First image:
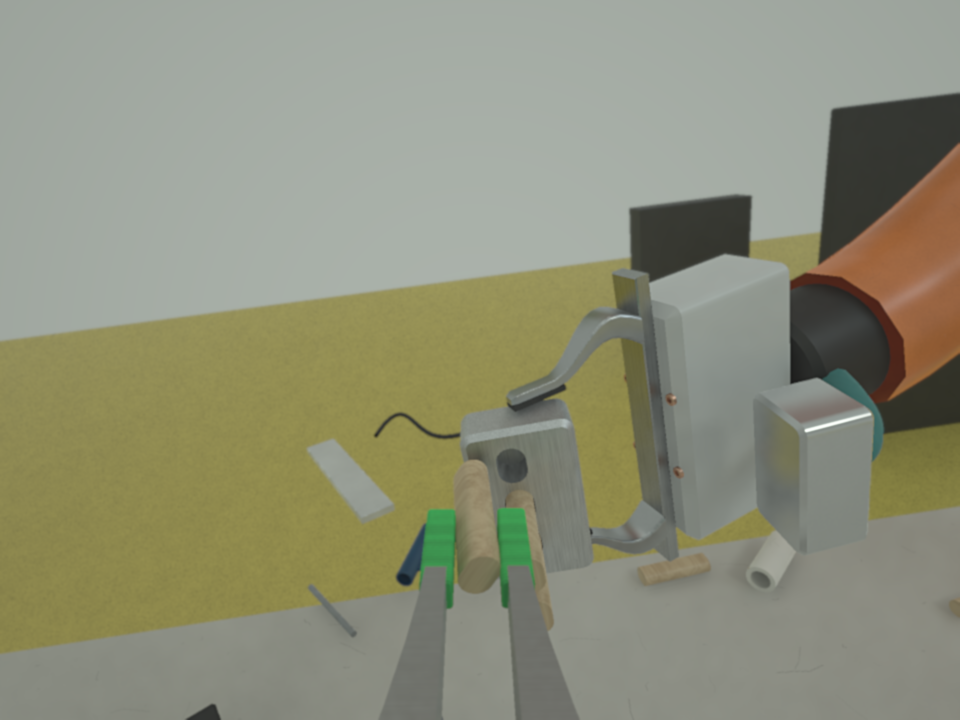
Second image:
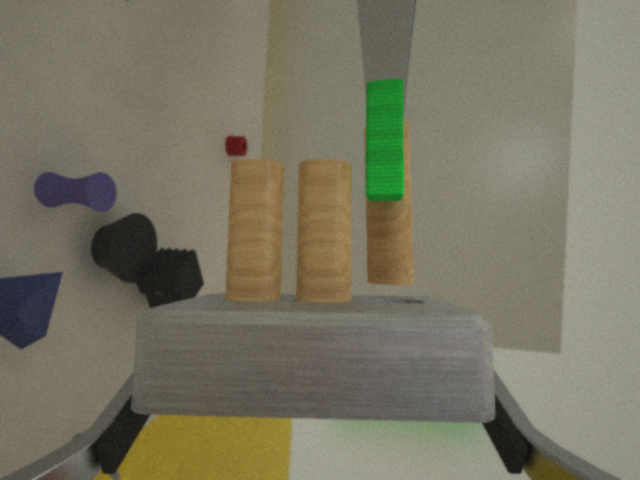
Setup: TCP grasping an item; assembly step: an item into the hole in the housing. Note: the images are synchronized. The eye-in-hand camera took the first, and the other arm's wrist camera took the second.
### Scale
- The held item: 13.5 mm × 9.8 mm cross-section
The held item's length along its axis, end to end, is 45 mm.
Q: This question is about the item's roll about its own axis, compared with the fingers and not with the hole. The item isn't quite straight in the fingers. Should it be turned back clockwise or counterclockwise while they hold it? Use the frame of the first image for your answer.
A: It should be turned back counterclockwise, 31 degrees.
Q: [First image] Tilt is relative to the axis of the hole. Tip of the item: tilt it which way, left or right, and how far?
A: 3° to the right
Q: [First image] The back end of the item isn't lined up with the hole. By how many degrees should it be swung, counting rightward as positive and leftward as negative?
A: -3°
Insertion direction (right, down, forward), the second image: [-0.01, 0.99, -0.10]
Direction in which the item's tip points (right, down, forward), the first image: [-0.06, -0.39, 0.92]
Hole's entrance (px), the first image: (512, 466)
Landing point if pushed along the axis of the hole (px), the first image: (470, 469)
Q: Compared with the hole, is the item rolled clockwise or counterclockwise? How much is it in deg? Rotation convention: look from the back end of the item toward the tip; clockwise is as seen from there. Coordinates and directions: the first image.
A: Clockwise, 42°
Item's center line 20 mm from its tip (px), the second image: (388, 213)
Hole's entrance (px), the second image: (394, 301)
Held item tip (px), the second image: (390, 282)
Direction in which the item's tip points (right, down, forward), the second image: [0.01, 1.00, -0.05]
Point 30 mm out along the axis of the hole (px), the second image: (393, 180)
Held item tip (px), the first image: (470, 476)
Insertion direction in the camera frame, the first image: [0.00, -0.38, 0.92]
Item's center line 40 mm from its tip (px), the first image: (478, 561)
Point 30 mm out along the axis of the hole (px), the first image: (518, 523)
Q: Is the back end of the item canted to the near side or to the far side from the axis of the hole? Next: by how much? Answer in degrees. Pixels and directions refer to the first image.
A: Far side, 1°
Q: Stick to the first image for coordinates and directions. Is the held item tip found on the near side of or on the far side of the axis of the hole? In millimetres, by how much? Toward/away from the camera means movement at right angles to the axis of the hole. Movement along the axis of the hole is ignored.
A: Far side, 0.7 mm
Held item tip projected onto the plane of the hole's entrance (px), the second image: (390, 295)
